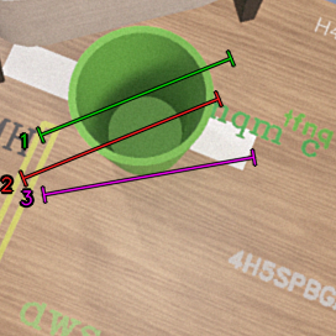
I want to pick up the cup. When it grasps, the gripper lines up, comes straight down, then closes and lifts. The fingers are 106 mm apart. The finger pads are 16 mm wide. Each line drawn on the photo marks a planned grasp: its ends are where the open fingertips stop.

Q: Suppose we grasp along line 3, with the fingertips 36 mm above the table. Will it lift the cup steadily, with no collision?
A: No.
